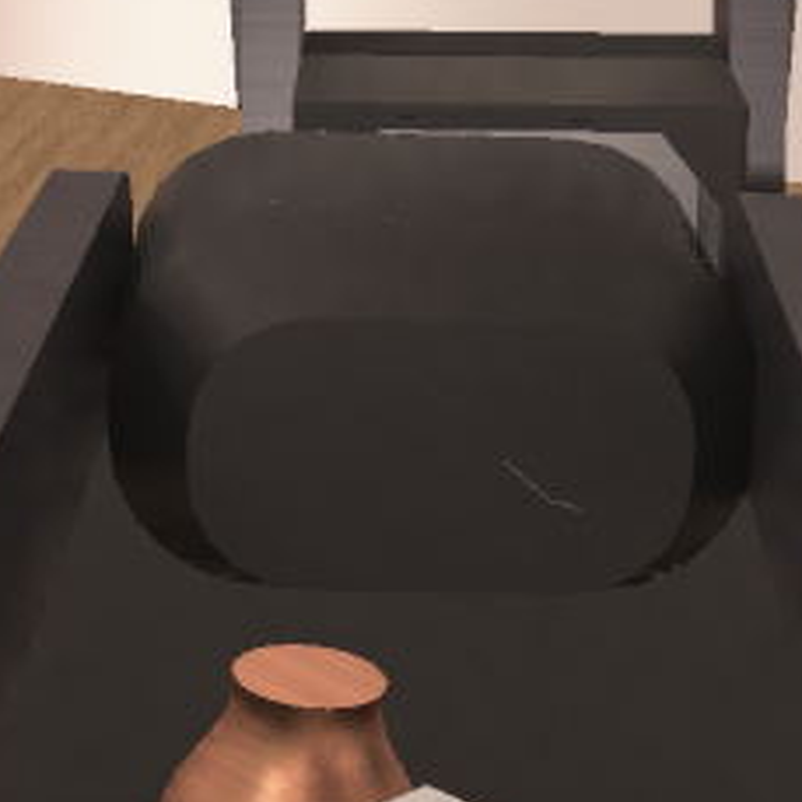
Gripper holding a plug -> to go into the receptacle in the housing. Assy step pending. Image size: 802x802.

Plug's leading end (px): (404, 223)
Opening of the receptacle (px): (518, 226)
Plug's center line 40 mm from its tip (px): (440, 451)
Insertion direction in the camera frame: [-0.01, -0.26, 0.96]
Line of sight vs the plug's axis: 14 degrees
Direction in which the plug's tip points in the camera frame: [-0.05, -0.26, 0.96]

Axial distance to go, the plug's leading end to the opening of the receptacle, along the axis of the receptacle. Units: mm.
Unclear when looking along the axis: about 0 to 17 mm. A side view would help.
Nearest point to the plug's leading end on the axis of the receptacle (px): (522, 250)
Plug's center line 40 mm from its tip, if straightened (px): (401, 452)
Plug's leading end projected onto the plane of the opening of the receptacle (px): (405, 199)

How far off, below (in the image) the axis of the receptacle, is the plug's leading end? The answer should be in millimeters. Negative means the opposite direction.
-1.5

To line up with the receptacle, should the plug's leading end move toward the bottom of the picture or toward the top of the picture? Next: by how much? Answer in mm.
Down, 1.5 mm
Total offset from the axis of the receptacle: 6.5 mm
